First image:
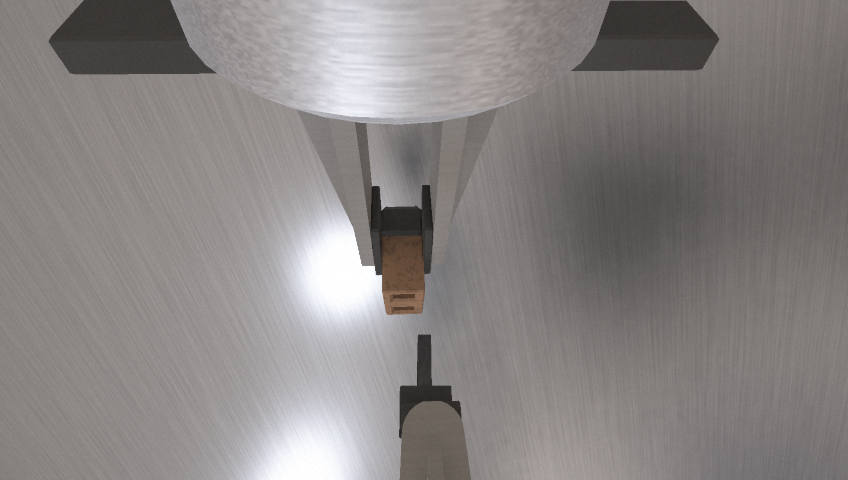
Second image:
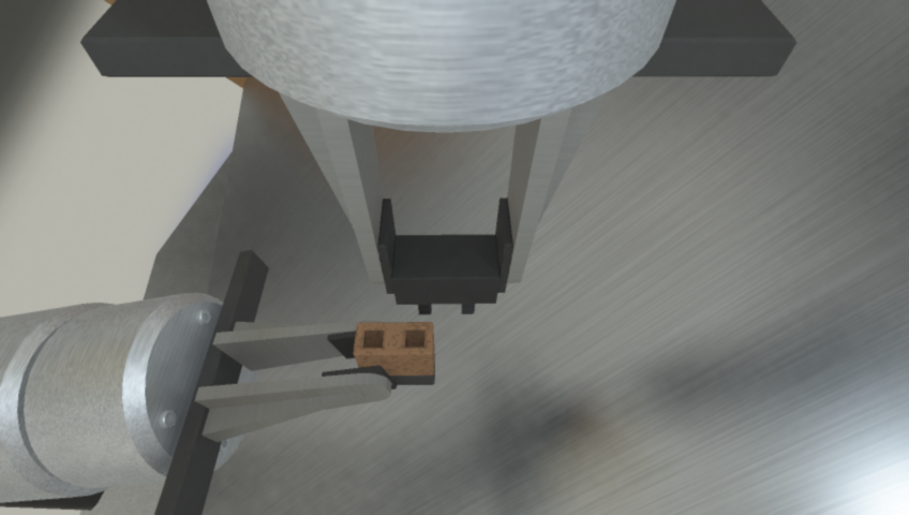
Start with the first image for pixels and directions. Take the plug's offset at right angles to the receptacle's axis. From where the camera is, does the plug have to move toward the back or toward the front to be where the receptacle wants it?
front

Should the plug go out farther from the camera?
No

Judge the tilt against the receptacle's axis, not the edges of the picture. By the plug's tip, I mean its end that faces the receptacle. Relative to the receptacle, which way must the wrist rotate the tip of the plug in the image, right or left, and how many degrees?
Left, 2 degrees

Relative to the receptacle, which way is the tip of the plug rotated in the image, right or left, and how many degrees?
Right, 2 degrees

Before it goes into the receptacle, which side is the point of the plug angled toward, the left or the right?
It's angled toward the right.

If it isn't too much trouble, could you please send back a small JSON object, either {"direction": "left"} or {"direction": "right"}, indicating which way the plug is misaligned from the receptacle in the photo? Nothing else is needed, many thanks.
{"direction": "right"}
